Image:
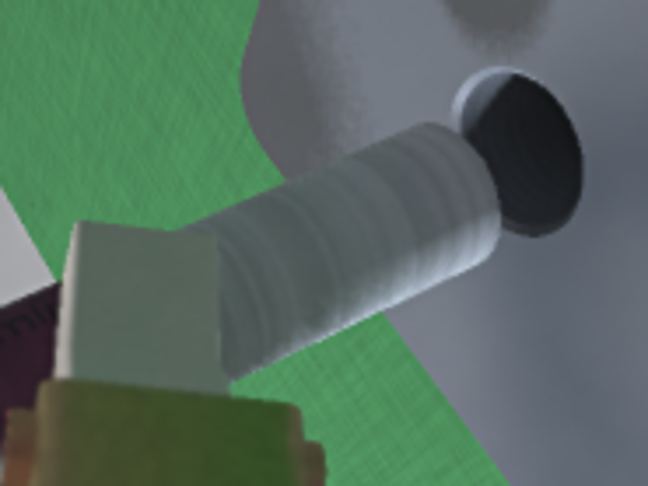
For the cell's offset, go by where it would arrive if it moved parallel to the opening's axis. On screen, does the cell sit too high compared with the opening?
No
